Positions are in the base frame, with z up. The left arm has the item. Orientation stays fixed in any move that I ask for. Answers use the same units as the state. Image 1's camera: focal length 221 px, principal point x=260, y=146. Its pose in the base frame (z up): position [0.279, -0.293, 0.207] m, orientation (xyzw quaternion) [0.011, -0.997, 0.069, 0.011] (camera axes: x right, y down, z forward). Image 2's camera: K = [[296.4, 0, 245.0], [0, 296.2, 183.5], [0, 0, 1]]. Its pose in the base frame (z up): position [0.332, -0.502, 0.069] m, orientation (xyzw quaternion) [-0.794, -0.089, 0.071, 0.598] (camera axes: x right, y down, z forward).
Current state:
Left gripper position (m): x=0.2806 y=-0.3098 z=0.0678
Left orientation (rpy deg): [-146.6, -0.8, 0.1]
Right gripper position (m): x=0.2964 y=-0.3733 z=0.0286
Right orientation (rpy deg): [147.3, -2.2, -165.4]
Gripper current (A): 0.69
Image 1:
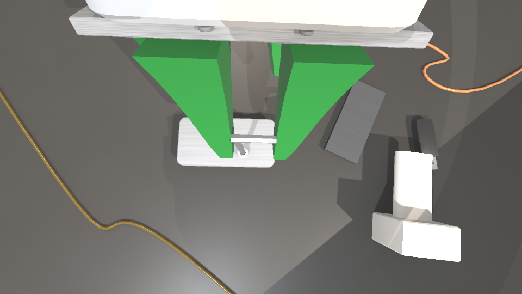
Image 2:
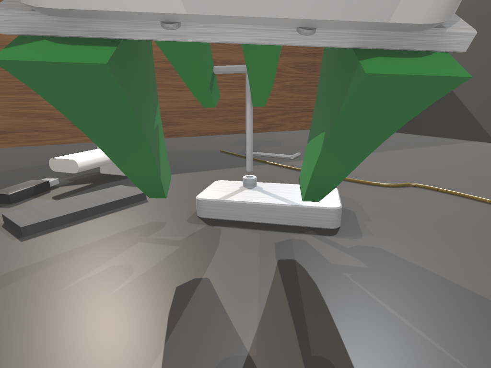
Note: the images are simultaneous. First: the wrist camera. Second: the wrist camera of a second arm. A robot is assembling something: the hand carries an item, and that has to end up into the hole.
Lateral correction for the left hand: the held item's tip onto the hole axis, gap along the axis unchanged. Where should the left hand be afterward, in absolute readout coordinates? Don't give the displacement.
x=0.2808 y=-0.3098 z=0.0678
